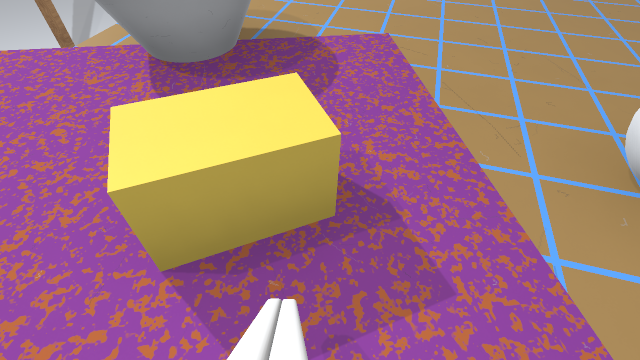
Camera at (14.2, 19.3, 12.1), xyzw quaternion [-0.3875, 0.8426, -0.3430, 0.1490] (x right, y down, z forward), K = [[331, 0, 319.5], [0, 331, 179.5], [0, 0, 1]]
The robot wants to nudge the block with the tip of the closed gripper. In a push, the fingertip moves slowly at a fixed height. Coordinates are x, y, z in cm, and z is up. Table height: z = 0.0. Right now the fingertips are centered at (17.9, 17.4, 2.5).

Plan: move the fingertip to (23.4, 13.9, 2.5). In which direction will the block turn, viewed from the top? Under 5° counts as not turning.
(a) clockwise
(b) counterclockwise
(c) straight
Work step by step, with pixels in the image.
The push goes from (282, 306) to (270, 157).
In the image, it goes mostly up.
The center of mass is at (232, 166).
The push's line passes right of the center of mass.
Pushing up, right of the center of mass, turns it counterclockwise.
Answer: b

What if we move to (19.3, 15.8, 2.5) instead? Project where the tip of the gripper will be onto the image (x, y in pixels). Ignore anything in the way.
(293, 246)

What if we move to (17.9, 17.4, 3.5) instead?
(279, 289)

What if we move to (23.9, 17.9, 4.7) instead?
(154, 152)

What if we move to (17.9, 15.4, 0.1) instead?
(329, 298)

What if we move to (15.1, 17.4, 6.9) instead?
(369, 320)
